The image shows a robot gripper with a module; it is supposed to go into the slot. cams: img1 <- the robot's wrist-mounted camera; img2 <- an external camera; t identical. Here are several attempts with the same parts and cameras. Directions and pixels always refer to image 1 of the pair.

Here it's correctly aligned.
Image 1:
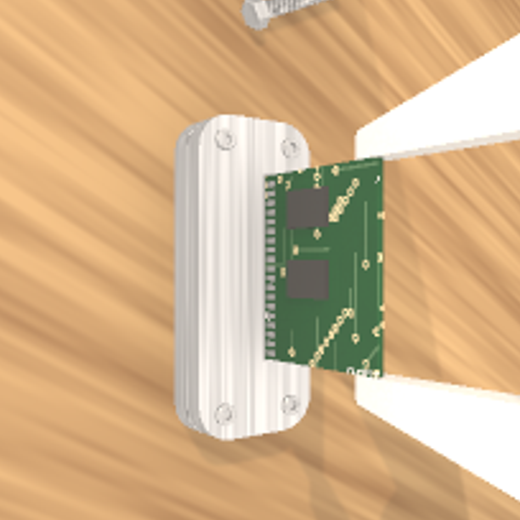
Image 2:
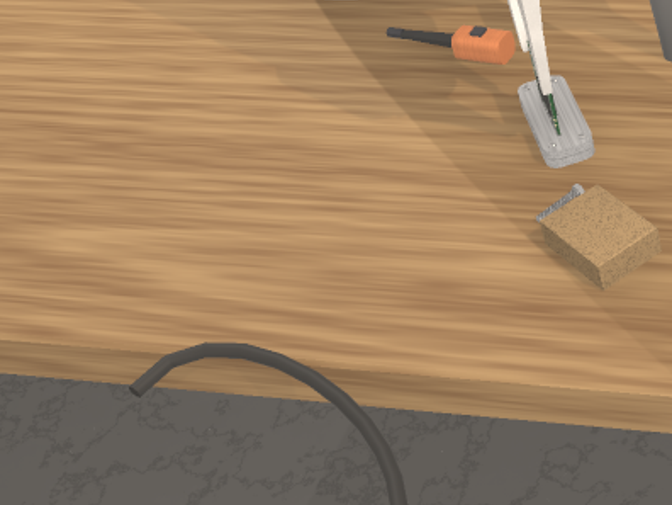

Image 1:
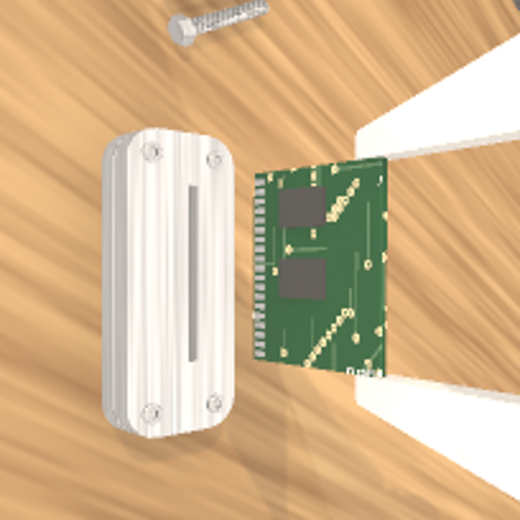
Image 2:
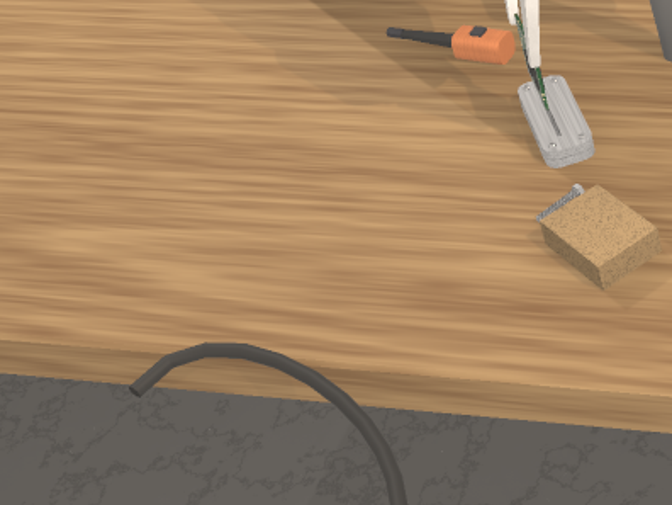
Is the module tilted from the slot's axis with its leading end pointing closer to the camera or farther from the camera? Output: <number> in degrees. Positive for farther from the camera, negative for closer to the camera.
0

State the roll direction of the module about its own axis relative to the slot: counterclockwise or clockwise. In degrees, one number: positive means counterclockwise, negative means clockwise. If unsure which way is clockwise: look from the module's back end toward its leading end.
0

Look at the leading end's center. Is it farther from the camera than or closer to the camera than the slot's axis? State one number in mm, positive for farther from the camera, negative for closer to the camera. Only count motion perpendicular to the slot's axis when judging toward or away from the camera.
3.2

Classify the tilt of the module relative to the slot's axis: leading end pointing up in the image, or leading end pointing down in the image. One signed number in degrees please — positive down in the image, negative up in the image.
0

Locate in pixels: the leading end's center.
(256, 266)

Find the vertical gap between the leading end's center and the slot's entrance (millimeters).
19.3

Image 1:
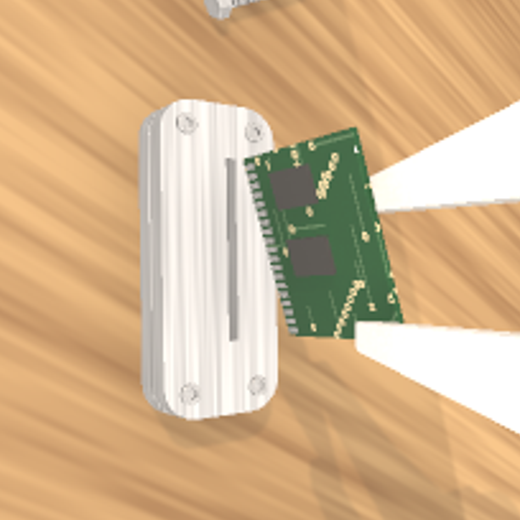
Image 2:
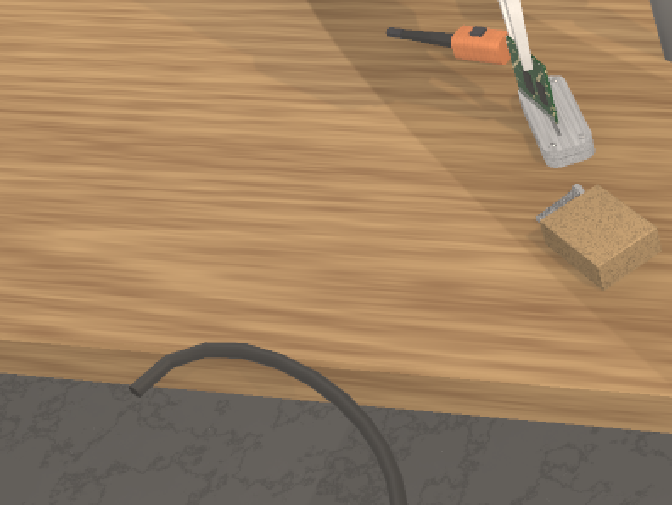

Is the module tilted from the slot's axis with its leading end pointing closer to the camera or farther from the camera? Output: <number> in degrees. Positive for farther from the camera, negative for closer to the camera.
0

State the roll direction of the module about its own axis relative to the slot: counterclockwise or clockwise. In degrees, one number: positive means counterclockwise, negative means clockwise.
16

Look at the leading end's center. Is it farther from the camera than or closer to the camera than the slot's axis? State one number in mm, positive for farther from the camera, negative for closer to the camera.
4.9

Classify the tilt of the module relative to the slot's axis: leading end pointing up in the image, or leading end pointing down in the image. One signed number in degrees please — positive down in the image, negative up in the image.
0

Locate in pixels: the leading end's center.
(269, 248)

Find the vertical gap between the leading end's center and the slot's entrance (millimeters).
7.2
